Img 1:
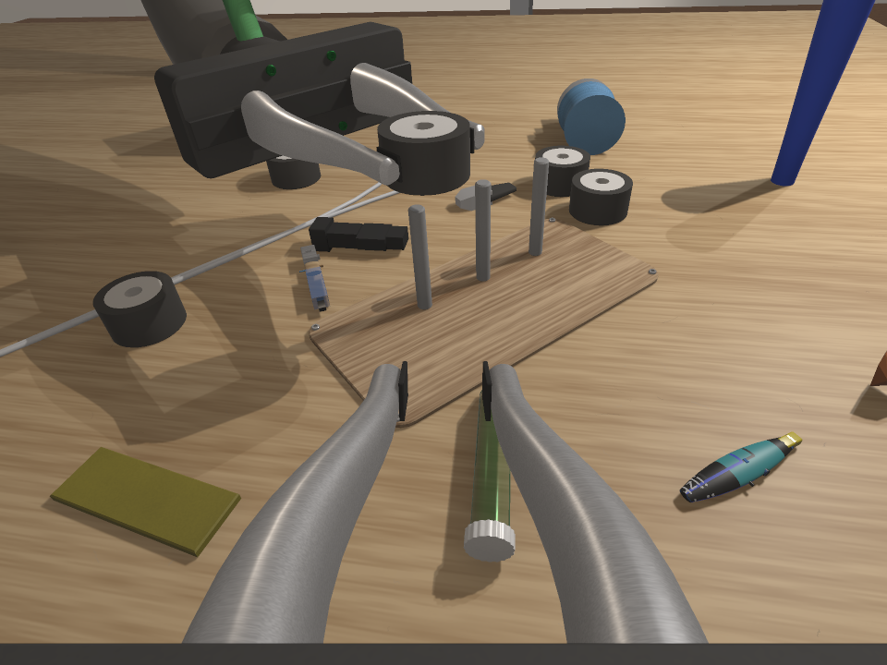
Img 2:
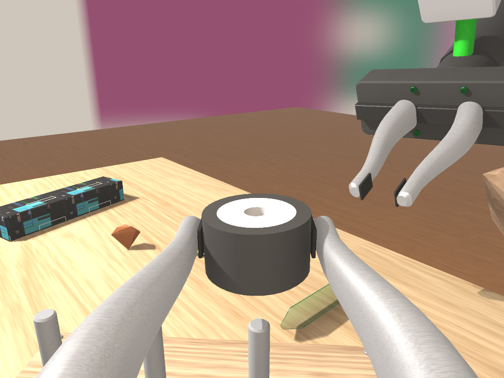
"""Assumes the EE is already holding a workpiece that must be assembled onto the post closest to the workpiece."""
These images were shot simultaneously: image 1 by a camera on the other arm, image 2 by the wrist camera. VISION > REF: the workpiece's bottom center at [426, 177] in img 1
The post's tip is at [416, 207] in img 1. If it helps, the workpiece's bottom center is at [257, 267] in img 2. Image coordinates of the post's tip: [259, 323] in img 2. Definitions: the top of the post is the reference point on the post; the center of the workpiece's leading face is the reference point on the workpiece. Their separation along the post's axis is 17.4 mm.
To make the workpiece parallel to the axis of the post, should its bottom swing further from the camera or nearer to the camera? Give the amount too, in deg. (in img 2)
0°
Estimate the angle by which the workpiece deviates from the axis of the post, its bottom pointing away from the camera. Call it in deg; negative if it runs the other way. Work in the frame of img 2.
0
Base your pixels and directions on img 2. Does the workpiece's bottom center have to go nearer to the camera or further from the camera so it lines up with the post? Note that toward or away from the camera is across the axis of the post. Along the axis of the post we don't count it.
nearer
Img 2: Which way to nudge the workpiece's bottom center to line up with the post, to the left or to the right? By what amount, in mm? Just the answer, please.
0.5 mm right
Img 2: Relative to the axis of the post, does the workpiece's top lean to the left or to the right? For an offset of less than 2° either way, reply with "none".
none
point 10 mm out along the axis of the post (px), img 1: [414, 187]
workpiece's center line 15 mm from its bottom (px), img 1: [424, 142]
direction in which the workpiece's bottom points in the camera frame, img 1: [0.03, 0.78, 0.63]
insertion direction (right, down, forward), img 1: [0.05, 0.77, 0.64]
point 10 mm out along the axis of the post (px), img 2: [259, 299]
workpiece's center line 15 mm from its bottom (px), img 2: [256, 229]
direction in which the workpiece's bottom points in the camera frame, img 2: [0.02, 0.95, 0.32]
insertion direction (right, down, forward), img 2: [0.00, 0.95, 0.32]
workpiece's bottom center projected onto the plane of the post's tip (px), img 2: [257, 309]
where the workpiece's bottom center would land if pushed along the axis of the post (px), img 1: [429, 213]
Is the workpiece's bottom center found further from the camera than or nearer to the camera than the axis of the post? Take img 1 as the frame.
nearer
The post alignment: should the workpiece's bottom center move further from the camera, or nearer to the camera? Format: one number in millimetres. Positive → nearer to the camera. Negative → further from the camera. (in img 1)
-6.6
